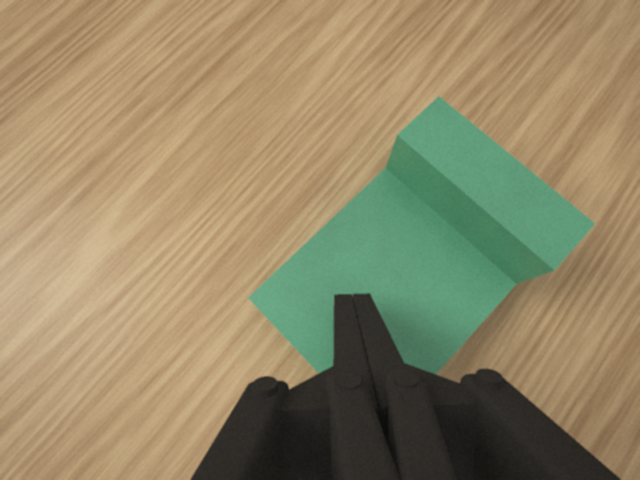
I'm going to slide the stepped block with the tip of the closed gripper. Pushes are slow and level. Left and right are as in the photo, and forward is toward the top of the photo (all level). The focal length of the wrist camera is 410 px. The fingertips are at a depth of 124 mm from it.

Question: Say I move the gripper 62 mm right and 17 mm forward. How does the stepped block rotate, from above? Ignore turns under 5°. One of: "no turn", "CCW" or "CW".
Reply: CCW
